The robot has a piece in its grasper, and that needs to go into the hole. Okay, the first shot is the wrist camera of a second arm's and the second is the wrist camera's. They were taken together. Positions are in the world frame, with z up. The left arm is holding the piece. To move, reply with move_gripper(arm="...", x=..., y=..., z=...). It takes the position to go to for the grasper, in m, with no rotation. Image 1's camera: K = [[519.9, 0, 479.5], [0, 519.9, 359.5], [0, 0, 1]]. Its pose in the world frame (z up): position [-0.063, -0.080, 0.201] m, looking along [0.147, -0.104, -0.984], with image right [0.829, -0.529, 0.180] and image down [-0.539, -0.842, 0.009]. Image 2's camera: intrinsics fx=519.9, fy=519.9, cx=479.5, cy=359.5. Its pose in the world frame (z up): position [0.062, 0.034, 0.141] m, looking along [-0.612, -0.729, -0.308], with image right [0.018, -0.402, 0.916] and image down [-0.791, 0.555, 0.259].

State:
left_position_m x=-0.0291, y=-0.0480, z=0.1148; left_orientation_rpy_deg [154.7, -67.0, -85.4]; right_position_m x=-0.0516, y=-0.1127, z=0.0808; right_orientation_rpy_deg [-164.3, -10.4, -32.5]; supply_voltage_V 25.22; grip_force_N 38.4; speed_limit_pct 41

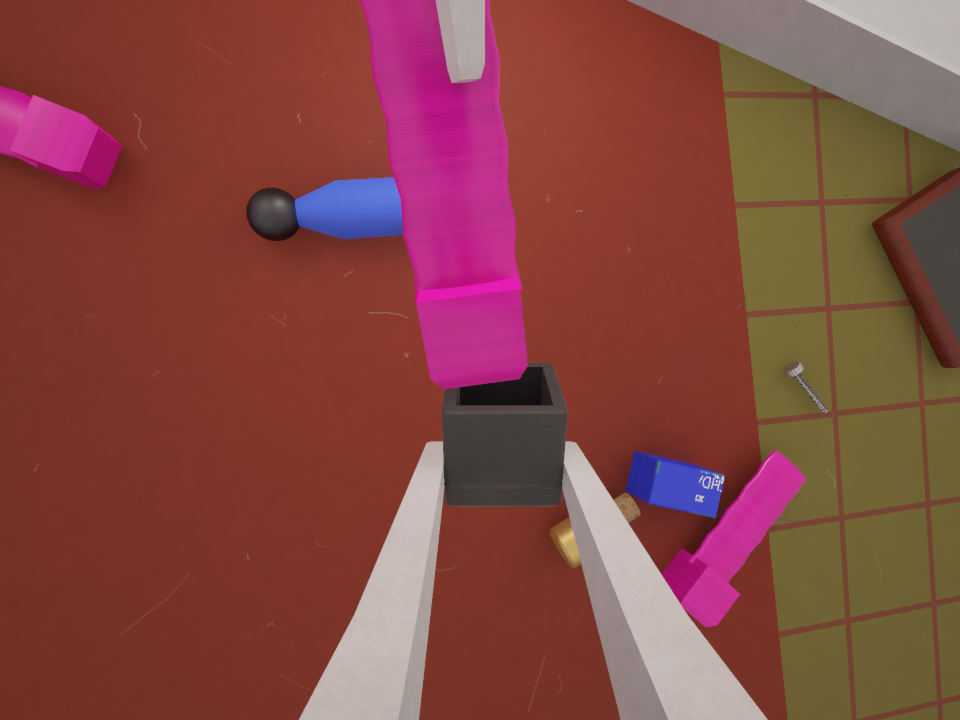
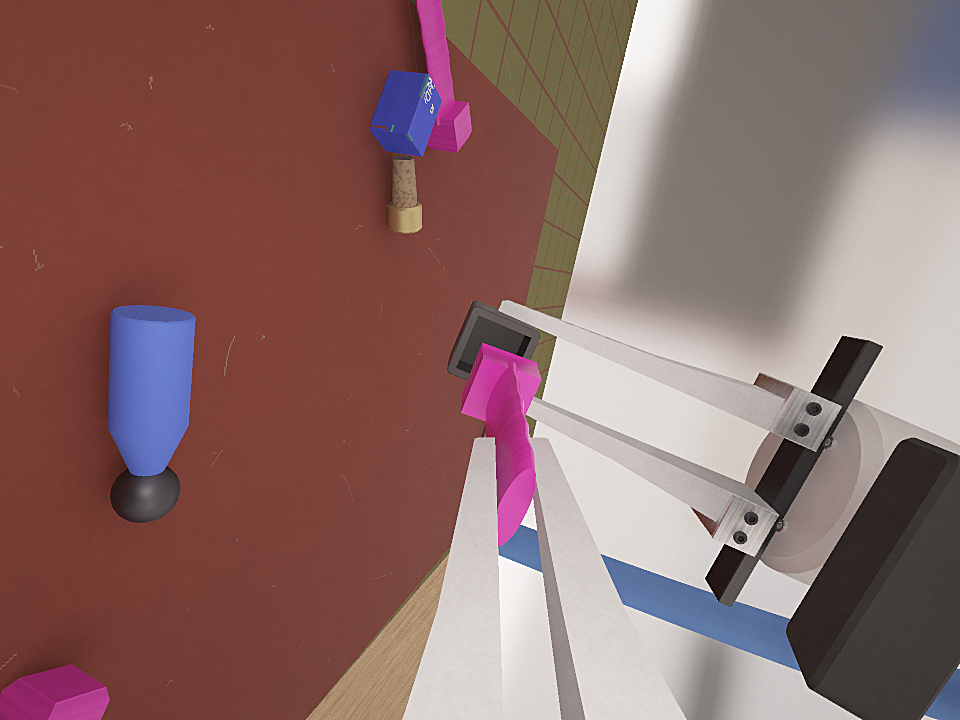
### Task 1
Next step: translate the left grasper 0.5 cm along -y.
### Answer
move_gripper(arm="left", x=-0.0291, y=-0.0530, z=0.1148)
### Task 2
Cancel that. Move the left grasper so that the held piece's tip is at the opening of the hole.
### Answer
move_gripper(arm="left", x=-0.0261, y=-0.0545, z=0.1103)
